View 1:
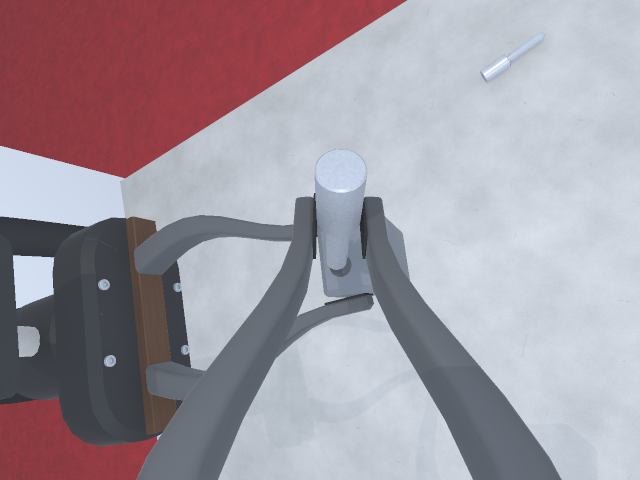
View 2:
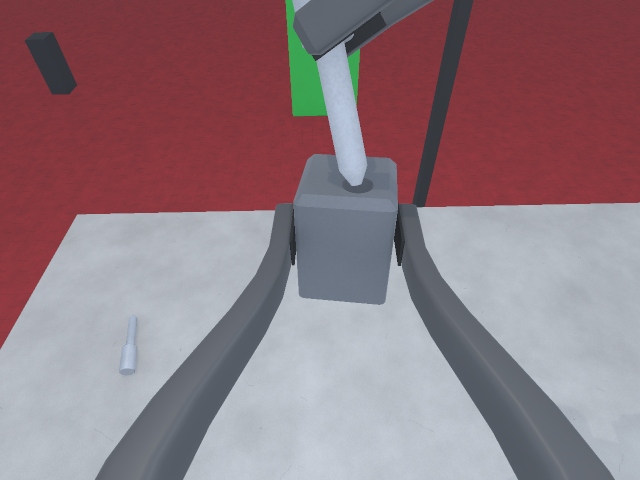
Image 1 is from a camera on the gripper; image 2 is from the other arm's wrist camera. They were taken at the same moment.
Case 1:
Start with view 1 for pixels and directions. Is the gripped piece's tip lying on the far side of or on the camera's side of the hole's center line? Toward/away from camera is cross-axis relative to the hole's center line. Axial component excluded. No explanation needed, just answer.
far side

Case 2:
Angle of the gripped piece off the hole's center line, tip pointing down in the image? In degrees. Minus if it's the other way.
22.5

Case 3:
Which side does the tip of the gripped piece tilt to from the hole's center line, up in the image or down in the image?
down

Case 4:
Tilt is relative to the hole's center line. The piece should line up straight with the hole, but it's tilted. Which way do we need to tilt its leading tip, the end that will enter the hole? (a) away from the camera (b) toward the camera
b

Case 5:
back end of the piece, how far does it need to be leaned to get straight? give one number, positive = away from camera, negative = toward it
+14.3°
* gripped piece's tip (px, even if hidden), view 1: (336, 265)
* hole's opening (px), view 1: (340, 265)
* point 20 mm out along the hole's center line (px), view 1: (320, 259)
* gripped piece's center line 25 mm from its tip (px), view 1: (337, 232)
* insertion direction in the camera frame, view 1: [0.36, 0.14, 0.92]
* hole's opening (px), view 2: (357, 184)
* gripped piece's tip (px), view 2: (356, 184)
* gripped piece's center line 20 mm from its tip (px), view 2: (340, 103)
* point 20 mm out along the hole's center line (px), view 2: (362, 108)
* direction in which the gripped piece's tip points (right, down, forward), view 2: [0.21, 0.94, 0.25]
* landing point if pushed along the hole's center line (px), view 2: (356, 187)
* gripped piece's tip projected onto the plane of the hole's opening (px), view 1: (336, 265)

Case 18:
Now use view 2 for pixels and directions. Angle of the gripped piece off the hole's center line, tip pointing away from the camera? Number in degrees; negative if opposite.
-22.5

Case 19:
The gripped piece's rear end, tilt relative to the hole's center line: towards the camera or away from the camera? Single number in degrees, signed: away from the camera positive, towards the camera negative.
22.5
